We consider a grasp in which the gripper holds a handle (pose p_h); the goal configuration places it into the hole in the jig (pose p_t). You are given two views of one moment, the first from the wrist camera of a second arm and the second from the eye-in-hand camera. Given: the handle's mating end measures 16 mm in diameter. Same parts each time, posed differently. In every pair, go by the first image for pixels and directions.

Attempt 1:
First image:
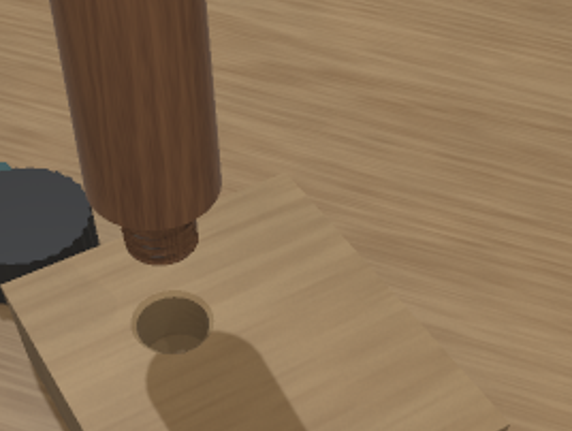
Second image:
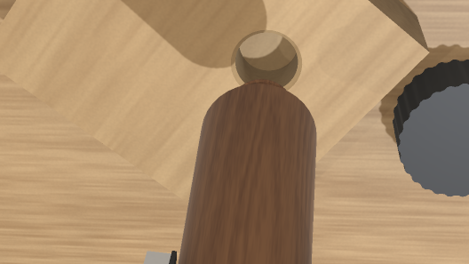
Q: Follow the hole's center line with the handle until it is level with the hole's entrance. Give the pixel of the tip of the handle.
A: (172, 321)
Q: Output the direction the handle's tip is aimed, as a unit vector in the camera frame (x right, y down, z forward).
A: [-0.04, 0.55, 0.84]

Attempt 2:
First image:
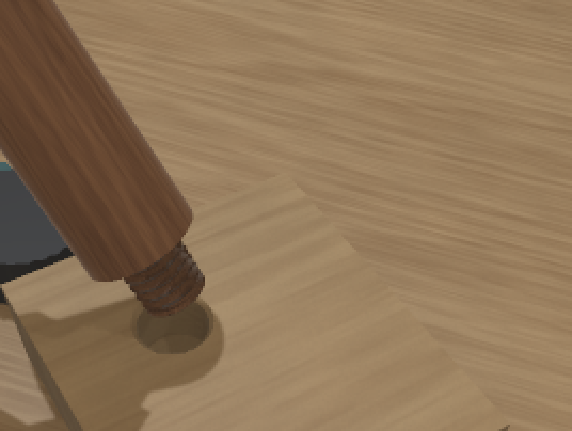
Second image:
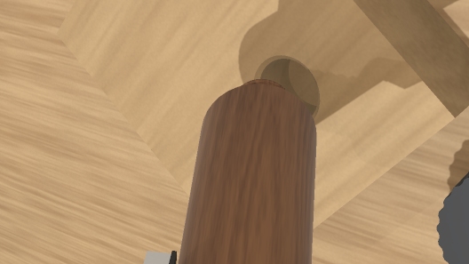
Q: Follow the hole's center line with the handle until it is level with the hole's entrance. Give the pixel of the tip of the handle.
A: (180, 320)
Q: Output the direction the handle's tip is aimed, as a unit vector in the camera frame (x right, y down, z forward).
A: [0.42, 0.66, 0.62]

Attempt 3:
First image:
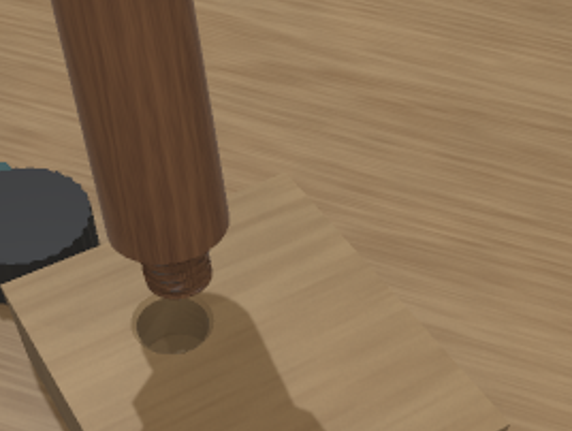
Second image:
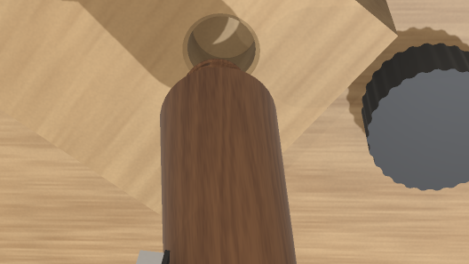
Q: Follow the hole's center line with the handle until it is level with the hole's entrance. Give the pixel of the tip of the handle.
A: (182, 308)
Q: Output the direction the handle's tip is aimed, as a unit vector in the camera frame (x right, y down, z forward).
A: [0.04, 0.62, 0.79]

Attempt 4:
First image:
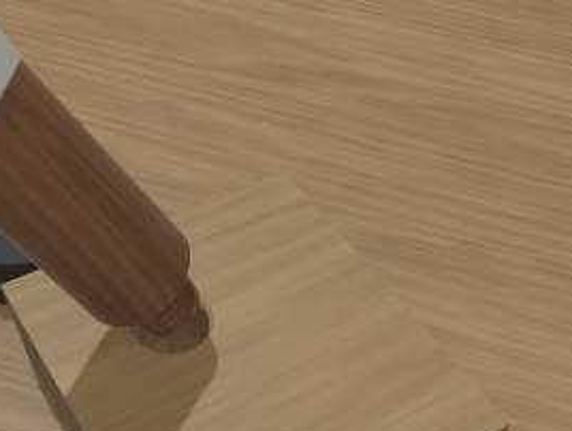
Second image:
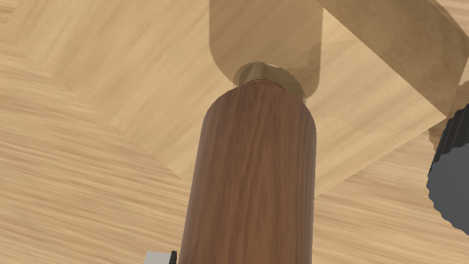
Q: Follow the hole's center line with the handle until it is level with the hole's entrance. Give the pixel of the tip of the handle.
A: (172, 321)
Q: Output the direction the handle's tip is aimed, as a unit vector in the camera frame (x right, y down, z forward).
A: [0.36, 0.37, 0.86]

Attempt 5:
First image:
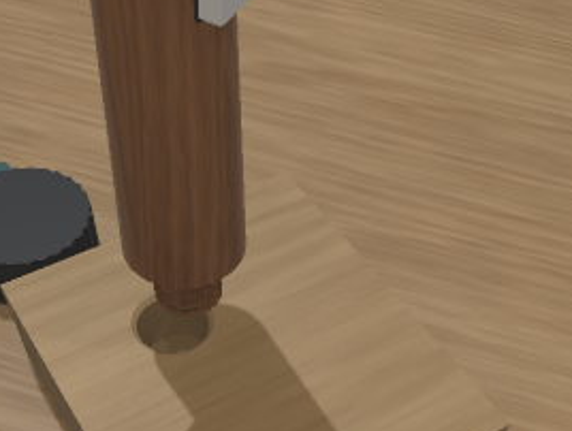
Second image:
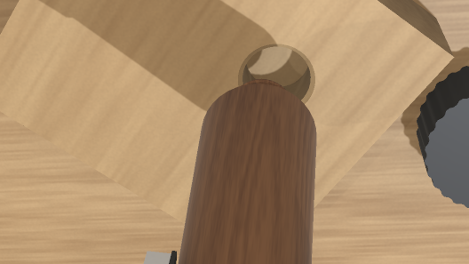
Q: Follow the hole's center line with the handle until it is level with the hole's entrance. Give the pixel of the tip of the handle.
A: (191, 316)
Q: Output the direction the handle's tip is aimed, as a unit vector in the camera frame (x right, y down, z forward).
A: [-0.05, 0.55, 0.83]

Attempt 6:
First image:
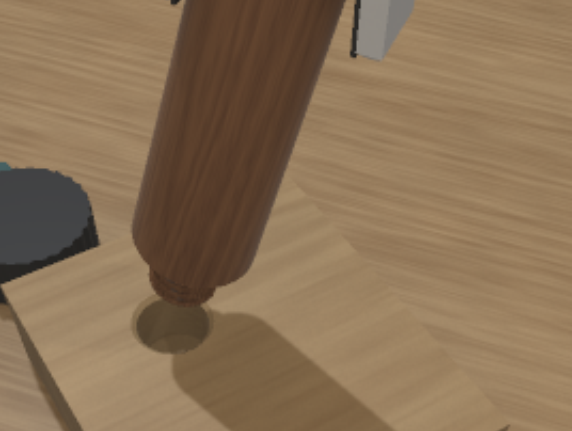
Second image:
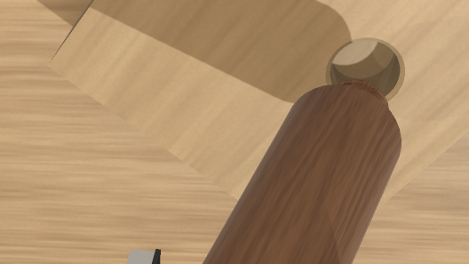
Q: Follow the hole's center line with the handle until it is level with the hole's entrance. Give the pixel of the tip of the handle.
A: (186, 315)
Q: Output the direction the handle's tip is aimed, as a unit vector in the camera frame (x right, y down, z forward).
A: [-0.29, 0.45, 0.85]
